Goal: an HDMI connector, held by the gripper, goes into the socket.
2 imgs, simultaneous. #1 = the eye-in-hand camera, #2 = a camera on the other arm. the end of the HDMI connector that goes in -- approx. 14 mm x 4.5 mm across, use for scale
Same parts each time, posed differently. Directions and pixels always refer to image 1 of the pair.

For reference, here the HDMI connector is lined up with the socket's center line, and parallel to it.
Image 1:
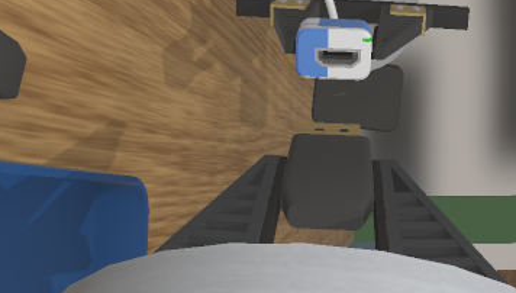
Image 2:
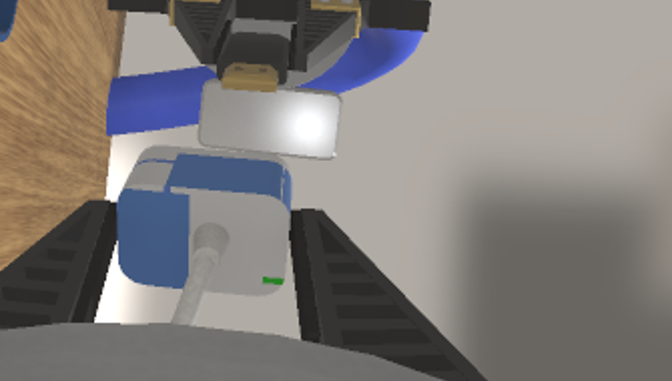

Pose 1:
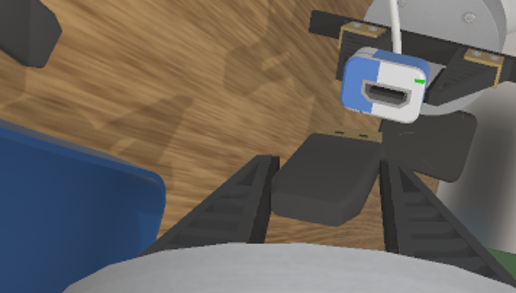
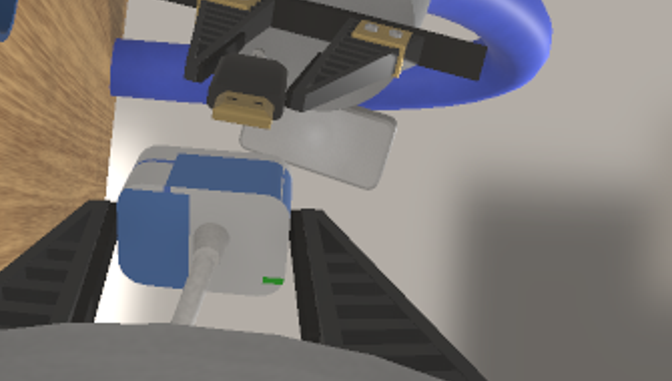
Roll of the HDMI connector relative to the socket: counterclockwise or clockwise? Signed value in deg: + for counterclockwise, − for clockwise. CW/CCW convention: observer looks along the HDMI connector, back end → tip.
6

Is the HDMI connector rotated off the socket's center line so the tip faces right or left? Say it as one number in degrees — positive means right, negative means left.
0
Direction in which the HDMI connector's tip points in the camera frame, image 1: [0.24, -0.22, 0.95]

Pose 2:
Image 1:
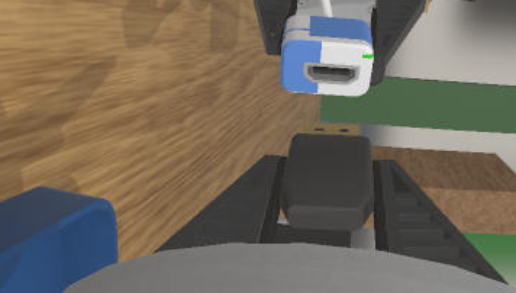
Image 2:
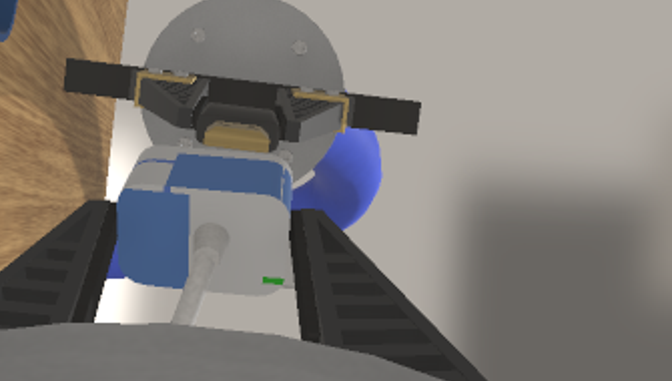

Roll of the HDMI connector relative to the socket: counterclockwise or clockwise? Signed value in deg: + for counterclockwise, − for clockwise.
4

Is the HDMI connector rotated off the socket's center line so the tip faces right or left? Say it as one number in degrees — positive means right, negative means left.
2
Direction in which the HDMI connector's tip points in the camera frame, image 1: [-0.01, -0.30, 0.96]

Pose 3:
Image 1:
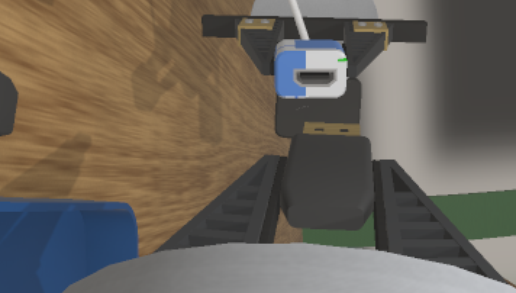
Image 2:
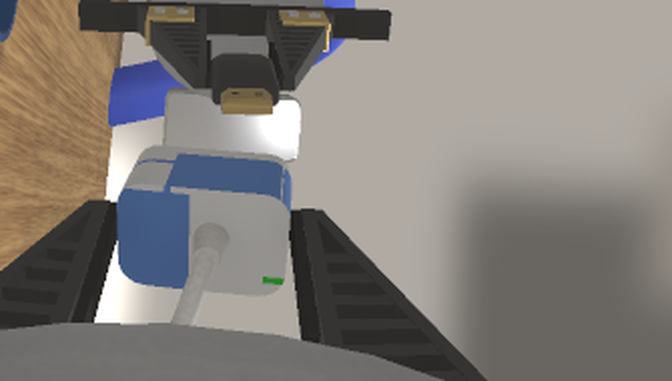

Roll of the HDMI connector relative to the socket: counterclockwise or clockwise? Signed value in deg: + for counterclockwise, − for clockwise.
0

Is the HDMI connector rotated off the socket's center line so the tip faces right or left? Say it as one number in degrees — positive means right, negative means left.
8
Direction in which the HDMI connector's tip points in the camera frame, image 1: [-0.01, -0.30, 0.96]

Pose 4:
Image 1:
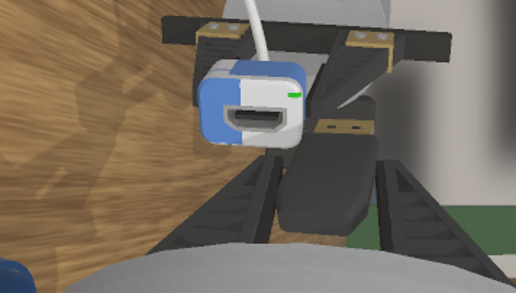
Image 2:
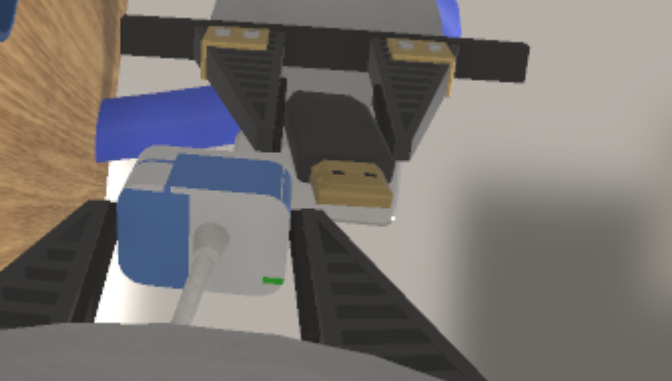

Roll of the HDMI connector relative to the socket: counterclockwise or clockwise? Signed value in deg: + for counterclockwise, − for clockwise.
5

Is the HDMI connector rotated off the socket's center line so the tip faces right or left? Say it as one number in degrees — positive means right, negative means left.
8
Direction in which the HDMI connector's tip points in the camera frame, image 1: [0.15, -0.36, 0.92]
